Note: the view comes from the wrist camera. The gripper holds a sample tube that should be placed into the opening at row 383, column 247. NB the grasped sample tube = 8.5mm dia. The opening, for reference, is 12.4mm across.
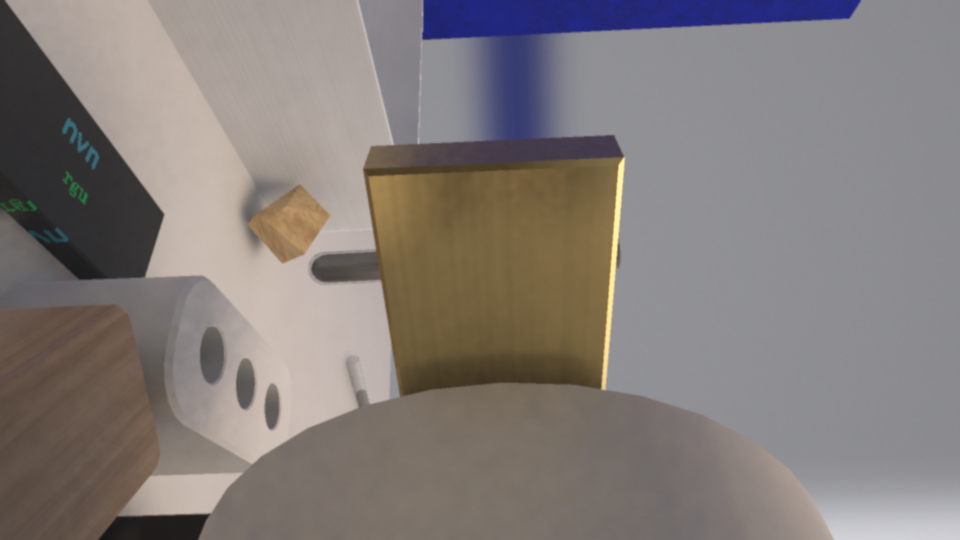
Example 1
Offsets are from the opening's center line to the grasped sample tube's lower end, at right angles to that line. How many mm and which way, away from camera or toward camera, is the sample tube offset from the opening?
3.4 mm away from the camera.
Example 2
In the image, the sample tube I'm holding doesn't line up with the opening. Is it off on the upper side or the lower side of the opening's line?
upper
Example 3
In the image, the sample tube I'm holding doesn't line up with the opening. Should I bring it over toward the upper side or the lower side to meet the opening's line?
lower
